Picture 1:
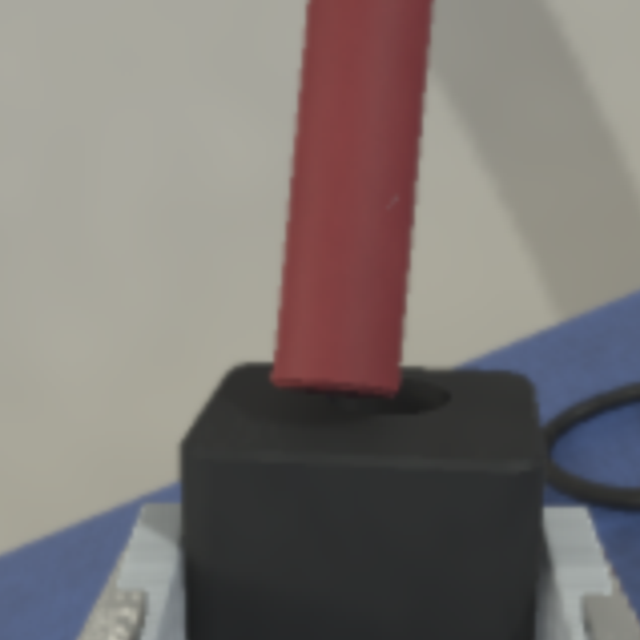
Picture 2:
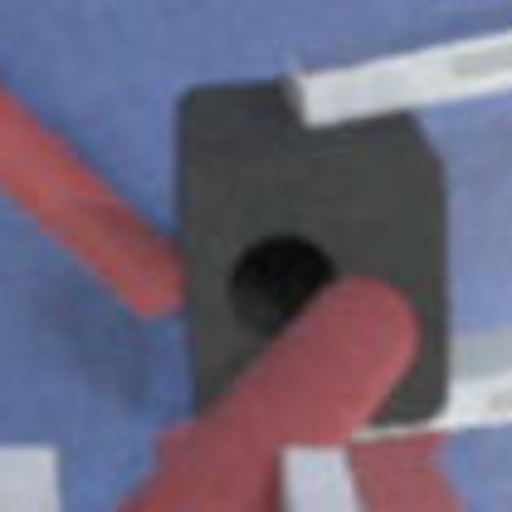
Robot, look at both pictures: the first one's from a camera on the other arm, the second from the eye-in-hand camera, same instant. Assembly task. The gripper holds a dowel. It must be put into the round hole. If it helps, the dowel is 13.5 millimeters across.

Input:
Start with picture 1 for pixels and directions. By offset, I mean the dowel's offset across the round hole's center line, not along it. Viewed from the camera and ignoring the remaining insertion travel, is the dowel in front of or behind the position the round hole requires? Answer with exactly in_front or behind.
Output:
in_front

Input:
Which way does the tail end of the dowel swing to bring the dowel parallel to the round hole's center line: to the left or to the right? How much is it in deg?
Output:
left, 4°

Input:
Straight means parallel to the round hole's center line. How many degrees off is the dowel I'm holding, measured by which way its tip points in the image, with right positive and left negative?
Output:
-4°

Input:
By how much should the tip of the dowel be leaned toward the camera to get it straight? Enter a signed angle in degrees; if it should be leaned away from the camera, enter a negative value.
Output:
-22°

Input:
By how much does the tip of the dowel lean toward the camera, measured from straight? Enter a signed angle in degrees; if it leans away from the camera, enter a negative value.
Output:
22°
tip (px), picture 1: (334,392)
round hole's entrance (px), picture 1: (388,395)
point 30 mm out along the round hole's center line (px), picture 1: (394,123)
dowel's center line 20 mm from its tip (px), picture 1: (351,205)
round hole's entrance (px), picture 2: (283,288)
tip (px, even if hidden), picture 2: (362,330)
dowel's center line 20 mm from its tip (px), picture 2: (314,388)
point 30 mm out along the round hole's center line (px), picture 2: (302,384)
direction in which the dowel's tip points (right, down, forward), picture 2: [0.41, -0.33, 0.85]
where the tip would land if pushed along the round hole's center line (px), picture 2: (359,321)
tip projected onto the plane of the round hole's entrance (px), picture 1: (334,419)

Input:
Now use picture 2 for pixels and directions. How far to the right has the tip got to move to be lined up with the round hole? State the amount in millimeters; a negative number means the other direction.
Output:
-8.0

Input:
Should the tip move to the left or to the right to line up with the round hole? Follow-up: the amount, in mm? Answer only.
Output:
left, 8.0 mm
